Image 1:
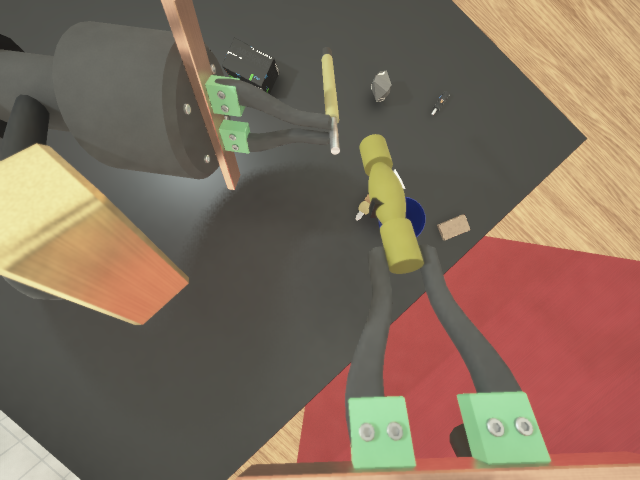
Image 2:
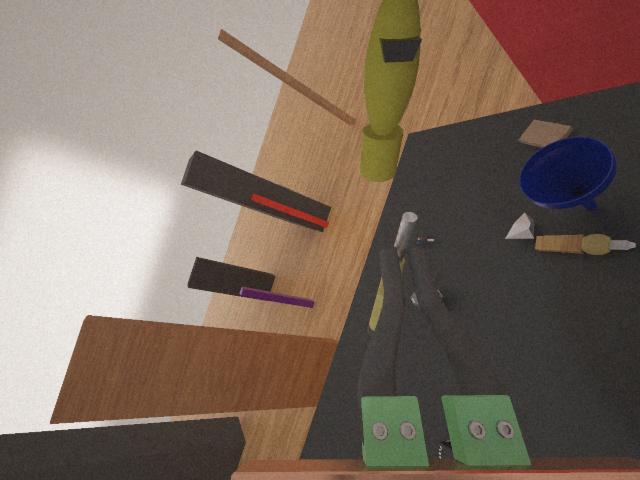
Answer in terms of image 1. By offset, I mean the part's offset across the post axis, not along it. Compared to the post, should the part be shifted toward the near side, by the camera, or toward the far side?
Toward the far side, 5.0 mm.
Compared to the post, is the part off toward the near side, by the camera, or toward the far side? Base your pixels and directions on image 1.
Toward the near side, 5.0 mm.
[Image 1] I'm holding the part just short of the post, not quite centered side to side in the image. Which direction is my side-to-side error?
Rightward.
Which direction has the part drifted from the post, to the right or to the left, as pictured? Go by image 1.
It has drifted to the right.
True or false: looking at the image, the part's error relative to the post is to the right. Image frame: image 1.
True
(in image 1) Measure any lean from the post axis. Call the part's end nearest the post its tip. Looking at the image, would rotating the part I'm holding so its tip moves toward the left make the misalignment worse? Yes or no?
Yes
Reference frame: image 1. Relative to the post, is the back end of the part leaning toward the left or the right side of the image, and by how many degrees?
Toward the right side, 3 degrees
